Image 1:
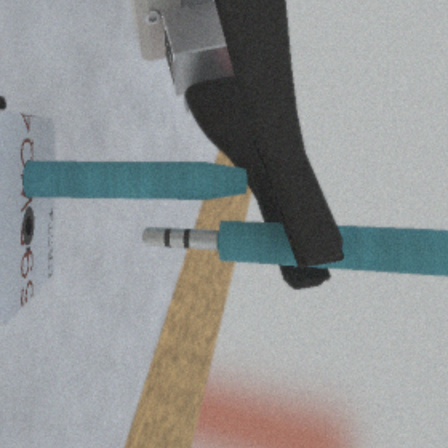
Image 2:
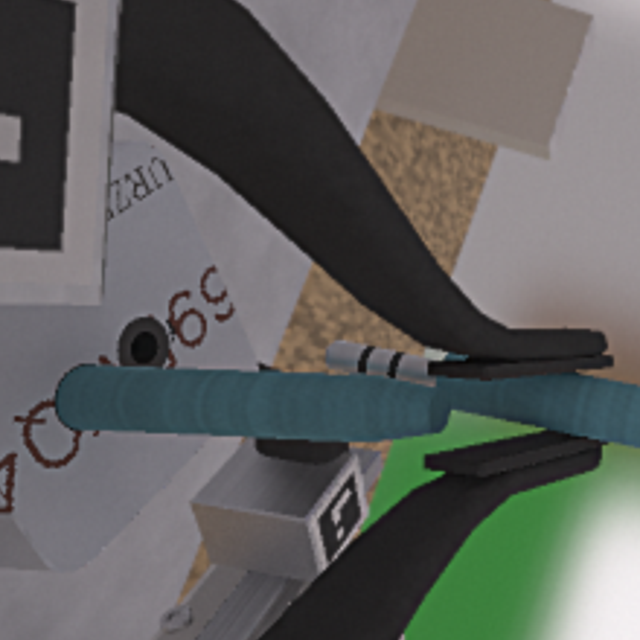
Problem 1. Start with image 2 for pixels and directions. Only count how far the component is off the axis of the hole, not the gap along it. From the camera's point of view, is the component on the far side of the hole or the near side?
The far side
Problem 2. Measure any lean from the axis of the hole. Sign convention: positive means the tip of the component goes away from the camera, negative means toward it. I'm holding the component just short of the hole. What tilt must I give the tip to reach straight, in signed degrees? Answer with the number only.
6.9
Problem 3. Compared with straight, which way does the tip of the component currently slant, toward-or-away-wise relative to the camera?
Toward the camera
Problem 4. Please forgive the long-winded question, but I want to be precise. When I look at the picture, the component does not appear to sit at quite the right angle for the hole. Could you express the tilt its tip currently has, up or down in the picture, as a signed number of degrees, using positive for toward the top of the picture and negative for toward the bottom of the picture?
+9.6°
